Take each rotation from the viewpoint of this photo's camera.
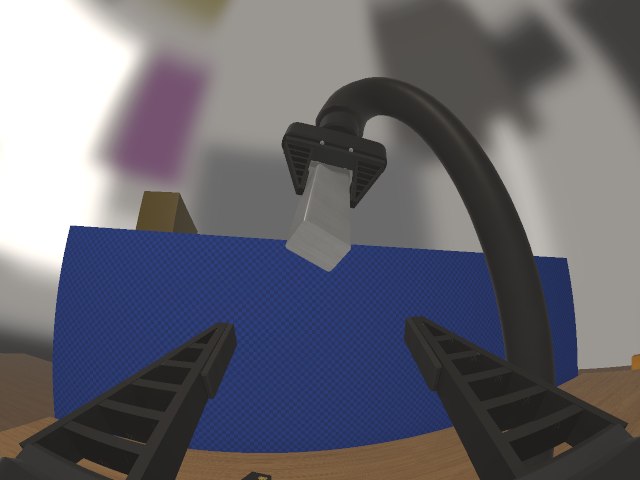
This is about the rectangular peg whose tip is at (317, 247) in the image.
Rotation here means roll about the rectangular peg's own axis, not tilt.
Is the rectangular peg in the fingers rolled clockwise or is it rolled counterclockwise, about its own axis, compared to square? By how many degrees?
Clockwise, 20°
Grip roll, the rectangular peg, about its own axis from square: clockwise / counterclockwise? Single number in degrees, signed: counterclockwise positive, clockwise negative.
-20
